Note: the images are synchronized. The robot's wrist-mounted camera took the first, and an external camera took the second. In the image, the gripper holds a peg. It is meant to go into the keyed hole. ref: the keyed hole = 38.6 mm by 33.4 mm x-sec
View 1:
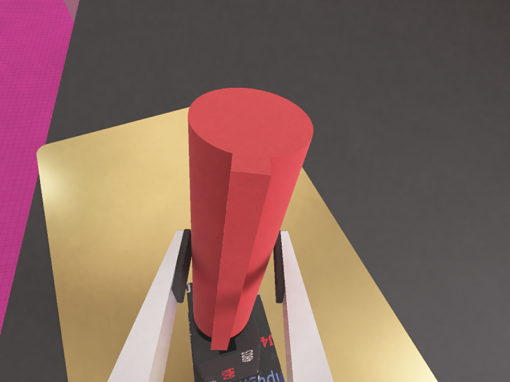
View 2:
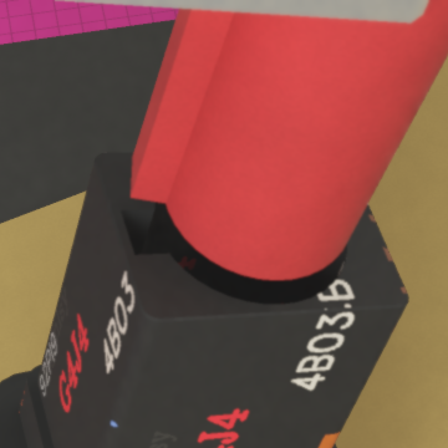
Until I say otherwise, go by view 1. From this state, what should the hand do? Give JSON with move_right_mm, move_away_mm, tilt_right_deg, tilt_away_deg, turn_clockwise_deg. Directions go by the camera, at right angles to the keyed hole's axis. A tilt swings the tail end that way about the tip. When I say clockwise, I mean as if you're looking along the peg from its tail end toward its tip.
{"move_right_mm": -1.0, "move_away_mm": 1.4, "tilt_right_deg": -7, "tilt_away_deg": 2, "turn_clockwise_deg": -15}
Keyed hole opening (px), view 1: (221, 312)
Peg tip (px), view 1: (222, 308)
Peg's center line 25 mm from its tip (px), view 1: (225, 289)
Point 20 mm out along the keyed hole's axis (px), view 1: (218, 298)
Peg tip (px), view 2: (259, 197)
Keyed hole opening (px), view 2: (252, 227)
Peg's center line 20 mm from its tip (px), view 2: (294, 119)
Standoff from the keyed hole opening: 8.4 mm
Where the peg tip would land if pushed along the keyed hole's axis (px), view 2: (246, 232)
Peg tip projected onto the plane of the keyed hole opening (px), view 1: (223, 314)
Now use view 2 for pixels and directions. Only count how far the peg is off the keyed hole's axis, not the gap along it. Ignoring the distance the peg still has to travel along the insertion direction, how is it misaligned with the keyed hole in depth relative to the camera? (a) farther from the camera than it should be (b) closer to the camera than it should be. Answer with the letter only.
b
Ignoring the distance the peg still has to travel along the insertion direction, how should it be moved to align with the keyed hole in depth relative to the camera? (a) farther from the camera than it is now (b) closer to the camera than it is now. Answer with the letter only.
a
